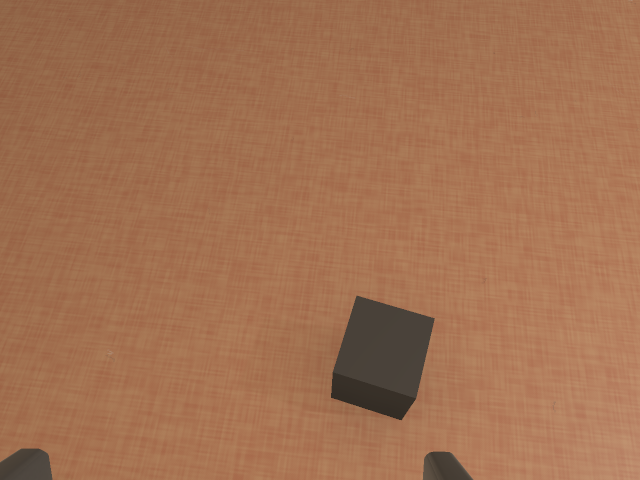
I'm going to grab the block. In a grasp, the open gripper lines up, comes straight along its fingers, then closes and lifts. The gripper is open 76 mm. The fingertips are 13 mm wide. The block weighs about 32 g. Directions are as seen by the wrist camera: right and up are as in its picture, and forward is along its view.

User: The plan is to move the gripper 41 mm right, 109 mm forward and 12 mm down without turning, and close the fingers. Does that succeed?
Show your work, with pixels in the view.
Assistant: Open fingertips: (285, 387) and (474, 388)
Their height above the table: 8 mm
Way in: clear.
The fingers overlap it by 22 mm from their tips.
Width at the pads: 32 mm
Once gripped, the pads press on it about 5° from head-on.
Weight: about 32 g
Center of mass: (379, 360)
The pads can hold that.
Answer: Yes

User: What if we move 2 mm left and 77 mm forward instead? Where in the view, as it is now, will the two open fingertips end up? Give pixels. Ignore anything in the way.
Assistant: (154, 378) and (375, 380)
